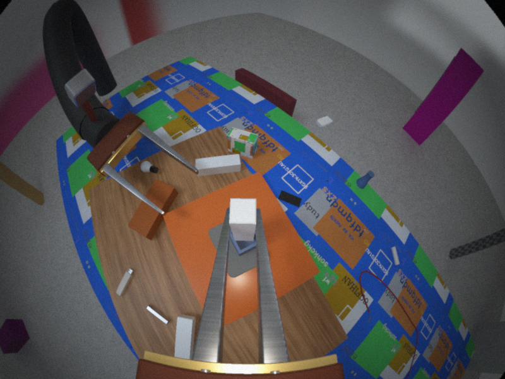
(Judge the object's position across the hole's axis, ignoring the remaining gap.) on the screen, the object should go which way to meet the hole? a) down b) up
a
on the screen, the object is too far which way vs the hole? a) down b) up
b
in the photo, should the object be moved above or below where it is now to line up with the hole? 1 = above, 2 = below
2
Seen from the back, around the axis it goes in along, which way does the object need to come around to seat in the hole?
Counterclockwise
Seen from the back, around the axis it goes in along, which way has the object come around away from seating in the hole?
Clockwise
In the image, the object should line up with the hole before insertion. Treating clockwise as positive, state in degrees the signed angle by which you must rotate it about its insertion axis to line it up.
-29°
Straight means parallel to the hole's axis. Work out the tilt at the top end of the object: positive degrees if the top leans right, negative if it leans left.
-2°
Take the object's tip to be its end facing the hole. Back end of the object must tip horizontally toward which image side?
Right
